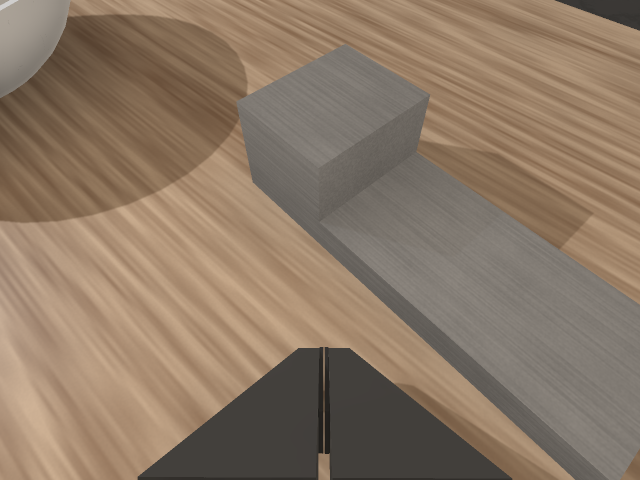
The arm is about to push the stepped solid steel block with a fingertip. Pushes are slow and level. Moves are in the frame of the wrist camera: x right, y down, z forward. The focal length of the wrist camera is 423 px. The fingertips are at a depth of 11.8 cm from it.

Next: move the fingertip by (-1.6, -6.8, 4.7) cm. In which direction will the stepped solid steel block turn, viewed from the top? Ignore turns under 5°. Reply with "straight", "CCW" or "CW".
CW

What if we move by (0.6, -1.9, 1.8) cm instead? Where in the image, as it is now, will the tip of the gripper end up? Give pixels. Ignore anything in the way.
(343, 289)

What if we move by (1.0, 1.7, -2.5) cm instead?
(372, 475)
